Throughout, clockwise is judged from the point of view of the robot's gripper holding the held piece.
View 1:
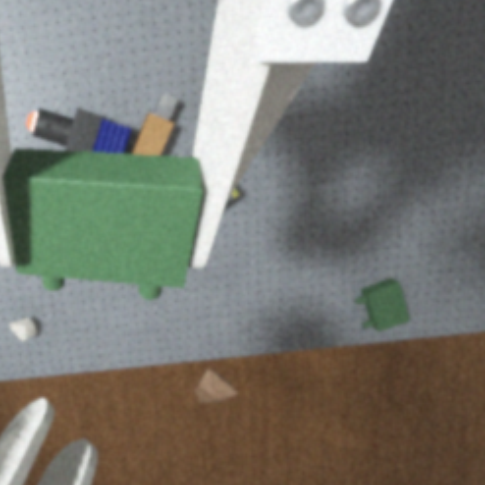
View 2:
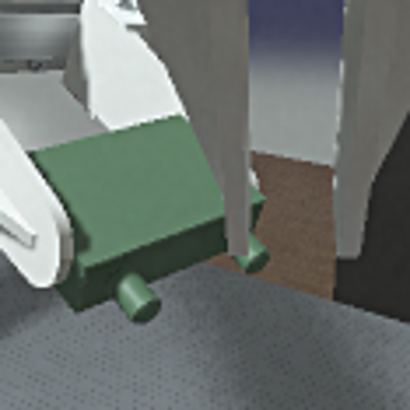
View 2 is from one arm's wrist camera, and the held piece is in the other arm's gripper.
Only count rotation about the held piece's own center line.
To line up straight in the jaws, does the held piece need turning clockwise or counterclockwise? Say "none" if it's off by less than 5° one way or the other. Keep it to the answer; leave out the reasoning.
counterclockwise
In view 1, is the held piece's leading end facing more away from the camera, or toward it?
away
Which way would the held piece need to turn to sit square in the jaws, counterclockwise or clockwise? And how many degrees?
7° counterclockwise
